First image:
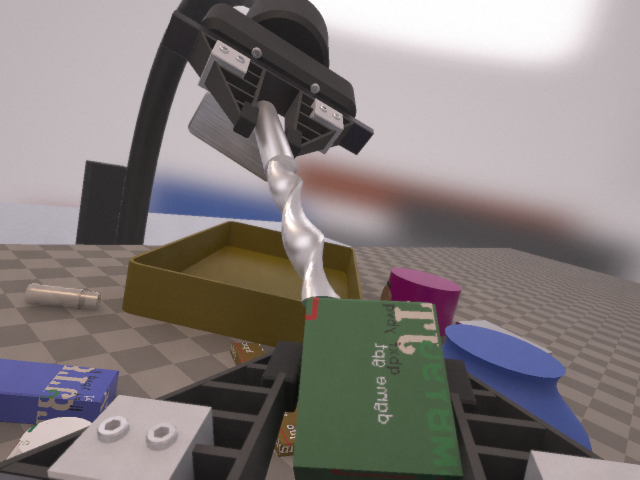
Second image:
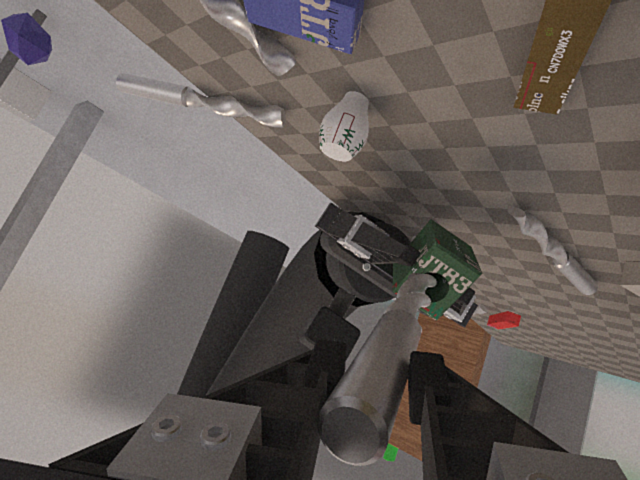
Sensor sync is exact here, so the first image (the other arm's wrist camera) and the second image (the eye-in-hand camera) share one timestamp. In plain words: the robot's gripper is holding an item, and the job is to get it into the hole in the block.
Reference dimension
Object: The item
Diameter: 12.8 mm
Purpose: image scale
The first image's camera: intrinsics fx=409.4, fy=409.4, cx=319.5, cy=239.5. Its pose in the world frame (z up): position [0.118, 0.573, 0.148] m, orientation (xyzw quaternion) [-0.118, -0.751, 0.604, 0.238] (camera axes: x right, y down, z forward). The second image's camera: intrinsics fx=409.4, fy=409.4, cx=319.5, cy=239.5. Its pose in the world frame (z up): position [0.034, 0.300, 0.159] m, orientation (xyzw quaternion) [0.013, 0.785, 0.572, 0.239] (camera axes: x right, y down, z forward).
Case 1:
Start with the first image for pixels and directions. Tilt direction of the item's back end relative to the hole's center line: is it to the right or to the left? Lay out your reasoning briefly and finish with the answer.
Leading end at (323, 303)
50 mm back along its center line: (290, 197)
If it were straight, that would be at (330, 181)
The difference has a component of 40.5 px to the left
At about 2.85 px/mm, that's 40.5 / 2.85 = 14.2 mm
Its back end leans asin(14.2 / 50) = 16° that way, so its leading end points to the right
Answer: left

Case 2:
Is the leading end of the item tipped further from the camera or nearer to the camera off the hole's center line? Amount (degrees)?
nearer, 7°

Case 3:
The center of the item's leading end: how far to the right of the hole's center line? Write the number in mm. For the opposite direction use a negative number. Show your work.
Leading end at (323, 303), hole at (361, 329)
Gap along the axis ≈ 9.7 mm
Pushed straight in, it lands at (322, 336)
Its miss has a component of 39.6 px to the left
Scale that way ≈ 4.12 px/mm
Offset = 39.6 / 4.12 = 9.6 mm
Answer: -9.6

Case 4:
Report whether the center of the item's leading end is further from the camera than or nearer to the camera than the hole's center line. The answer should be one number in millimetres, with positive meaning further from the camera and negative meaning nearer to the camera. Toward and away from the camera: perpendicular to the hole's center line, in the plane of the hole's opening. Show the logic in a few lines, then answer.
The first image: leading end at (323, 303), hole at (361, 329)
The second image: leading end at (422, 280), hole at (431, 287)
Let g be the gap along the axis, d the offset away from the first image's camera, and s the offset to the right in the first image
s ≈ -9.6 mm
In the first image it looks 6.6 mm out along the axis: 0.87 g - 0.5 d - 0.03 s = 6.6
In the second image it looks -3.4 mm across the axis (right is positive): 0.74 d + 0.67 s = -3.4
Solving: g = 9.6 mm, d = 4.1 mm
Answer: 4.1
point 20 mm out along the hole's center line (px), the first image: (360, 264)
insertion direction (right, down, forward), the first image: [-0.05, 0.74, -0.67]
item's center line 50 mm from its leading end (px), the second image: (407, 311)
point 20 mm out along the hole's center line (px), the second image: (434, 309)
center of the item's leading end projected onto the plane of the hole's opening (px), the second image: (421, 270)

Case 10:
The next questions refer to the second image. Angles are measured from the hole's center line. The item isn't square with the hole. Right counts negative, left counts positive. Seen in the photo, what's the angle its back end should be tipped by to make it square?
-7°

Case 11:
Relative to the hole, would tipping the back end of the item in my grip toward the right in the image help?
Yes
